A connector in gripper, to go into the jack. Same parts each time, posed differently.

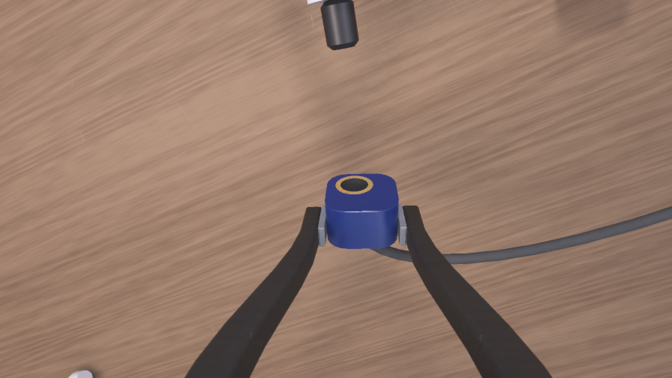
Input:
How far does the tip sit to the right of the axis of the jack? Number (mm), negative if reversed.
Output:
-2.1
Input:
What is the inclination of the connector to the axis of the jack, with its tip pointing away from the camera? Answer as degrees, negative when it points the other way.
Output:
-6
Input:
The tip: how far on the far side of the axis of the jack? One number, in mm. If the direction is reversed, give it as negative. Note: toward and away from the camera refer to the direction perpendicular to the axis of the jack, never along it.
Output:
-2.0
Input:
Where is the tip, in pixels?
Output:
(343, 48)
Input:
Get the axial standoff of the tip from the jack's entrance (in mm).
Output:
50.4

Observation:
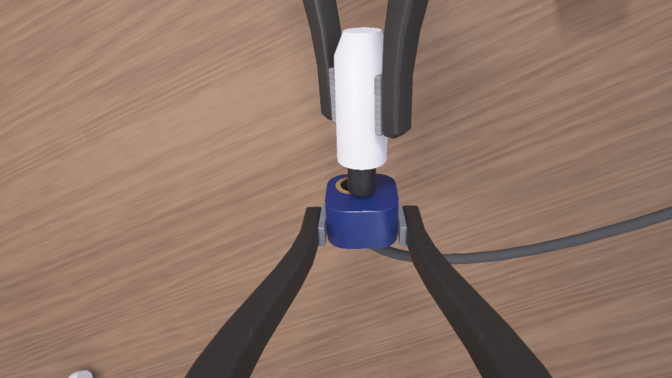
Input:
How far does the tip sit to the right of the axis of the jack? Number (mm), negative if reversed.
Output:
2.7
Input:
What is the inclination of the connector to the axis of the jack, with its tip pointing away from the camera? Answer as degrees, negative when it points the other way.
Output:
1
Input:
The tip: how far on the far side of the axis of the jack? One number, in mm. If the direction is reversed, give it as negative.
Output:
-7.0
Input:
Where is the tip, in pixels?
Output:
(361, 192)
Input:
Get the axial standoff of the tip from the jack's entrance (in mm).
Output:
0.6

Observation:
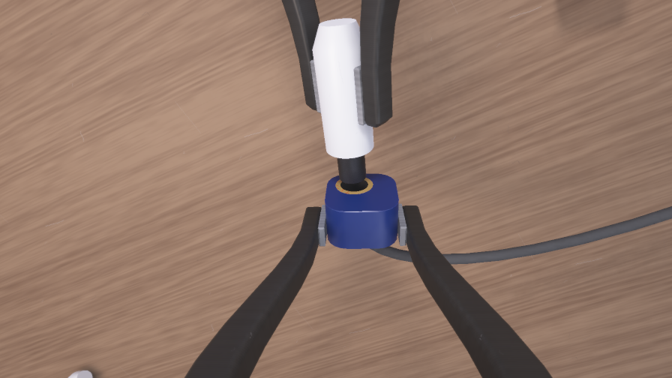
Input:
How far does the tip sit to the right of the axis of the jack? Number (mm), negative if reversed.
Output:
-0.4
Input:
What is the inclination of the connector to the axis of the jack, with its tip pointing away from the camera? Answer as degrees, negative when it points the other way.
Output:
4
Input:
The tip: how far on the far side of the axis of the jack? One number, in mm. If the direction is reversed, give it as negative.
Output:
-1.4
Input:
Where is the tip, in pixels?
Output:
(353, 179)
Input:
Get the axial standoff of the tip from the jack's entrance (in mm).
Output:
2.9

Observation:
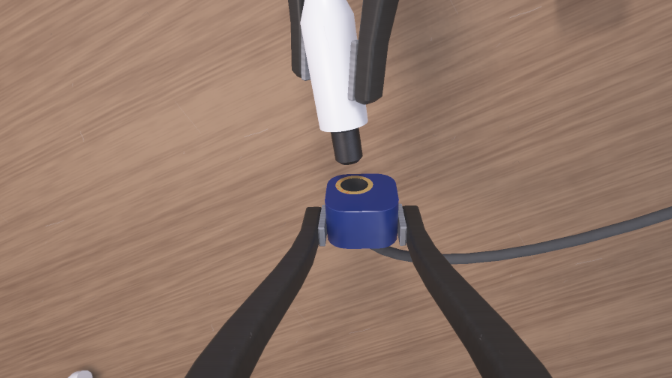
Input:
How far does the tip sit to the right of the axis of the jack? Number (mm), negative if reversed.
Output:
-1.5
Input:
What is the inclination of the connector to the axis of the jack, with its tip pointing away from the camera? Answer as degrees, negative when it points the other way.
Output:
-5
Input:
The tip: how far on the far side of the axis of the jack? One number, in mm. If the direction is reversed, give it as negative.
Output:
-1.4
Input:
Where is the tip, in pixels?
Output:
(349, 161)
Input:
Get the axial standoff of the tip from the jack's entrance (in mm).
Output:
10.7
